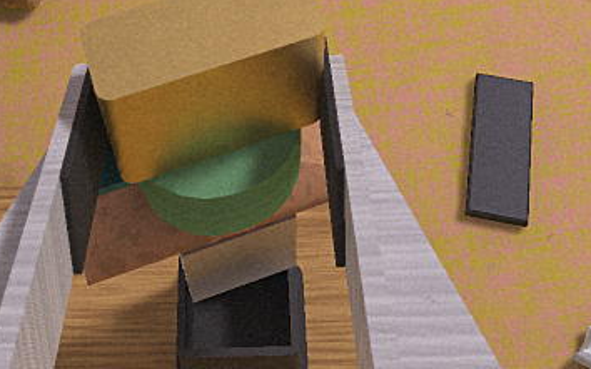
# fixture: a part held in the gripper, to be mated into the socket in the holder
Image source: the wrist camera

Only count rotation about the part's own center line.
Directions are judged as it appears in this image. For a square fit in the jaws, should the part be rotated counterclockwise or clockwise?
Clockwise
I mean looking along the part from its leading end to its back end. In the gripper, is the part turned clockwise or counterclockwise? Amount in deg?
18 degrees clockwise
